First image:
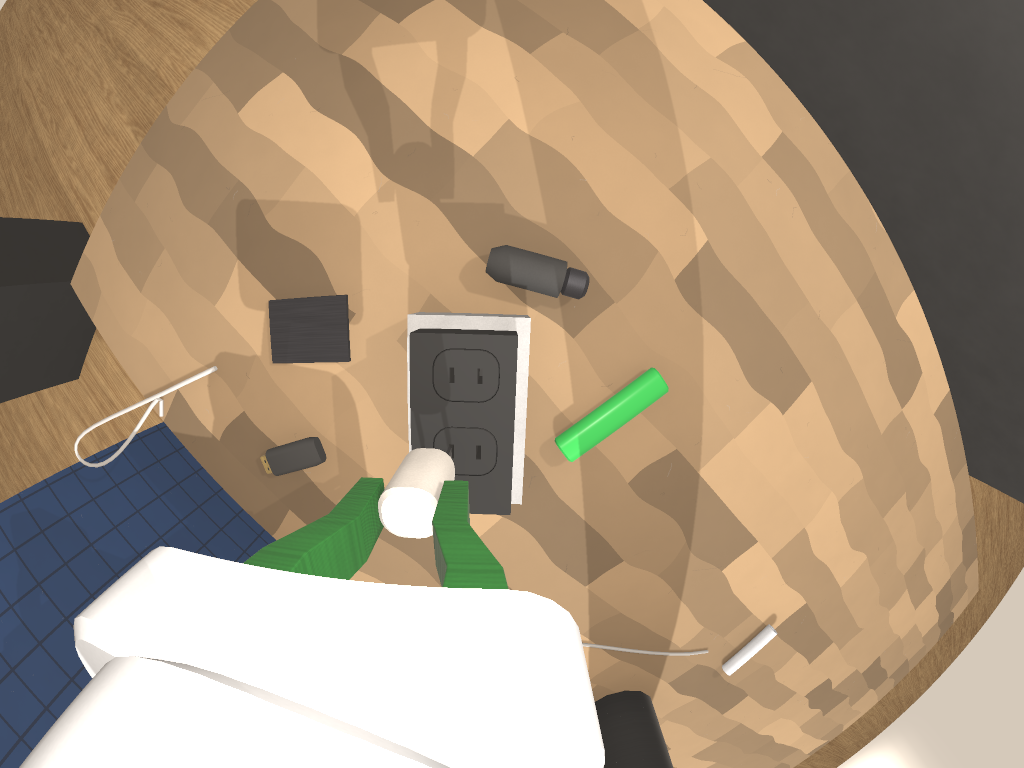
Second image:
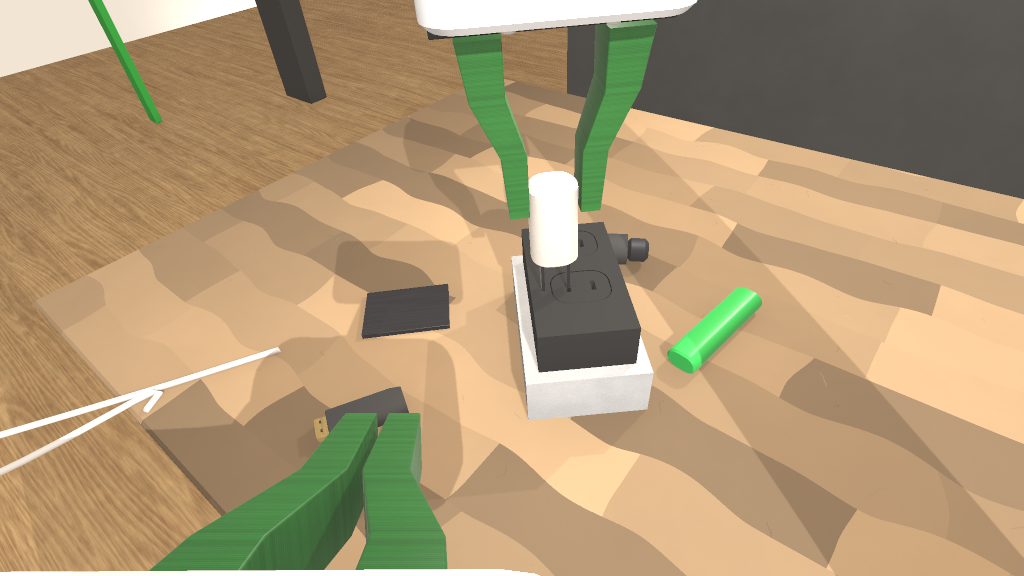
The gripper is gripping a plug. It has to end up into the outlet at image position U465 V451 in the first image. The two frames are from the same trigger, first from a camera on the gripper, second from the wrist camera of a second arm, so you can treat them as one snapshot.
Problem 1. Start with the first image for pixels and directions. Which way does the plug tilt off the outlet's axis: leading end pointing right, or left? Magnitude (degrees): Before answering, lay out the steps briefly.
Leading end at (436, 452)
50 mm back along its center line: (414, 502)
If it were straight, that would be at (416, 502)
The difference has a component of 2.4 px left
At about 2.77 px/mm, that's 2.4 / 2.77 = 0.9 mm
Its rear end leans asin(0.9 / 50) = 1° that way, so its leading end points right
Final answer: 1° right

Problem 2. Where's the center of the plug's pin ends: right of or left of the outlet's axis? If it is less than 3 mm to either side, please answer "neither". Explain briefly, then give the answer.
Leading end at (436, 452), outlet at (465, 451)
Gap along the axis ≈ 2.0 mm
Pushed straight in, it lands at (437, 451)
Its miss has a component of 26.3 px left
Scale that way ≈ 2.12 px/mm
Offset = 26.3 / 2.12 = 12.4 mm
Final answer: left
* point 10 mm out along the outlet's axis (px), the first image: (463, 459)
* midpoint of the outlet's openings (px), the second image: (580, 286)
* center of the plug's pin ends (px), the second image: (555, 285)
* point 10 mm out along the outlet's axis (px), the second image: (581, 270)
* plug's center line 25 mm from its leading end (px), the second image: (553, 246)
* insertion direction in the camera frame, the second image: [0.06, 0.75, 0.66]
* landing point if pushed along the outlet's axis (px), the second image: (555, 288)

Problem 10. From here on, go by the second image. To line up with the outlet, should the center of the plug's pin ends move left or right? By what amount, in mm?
12.9 mm right

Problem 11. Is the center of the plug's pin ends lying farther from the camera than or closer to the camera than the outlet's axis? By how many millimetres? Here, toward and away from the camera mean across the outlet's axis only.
2.4 mm closer

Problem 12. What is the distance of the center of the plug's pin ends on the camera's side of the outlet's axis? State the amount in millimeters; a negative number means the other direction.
2.4
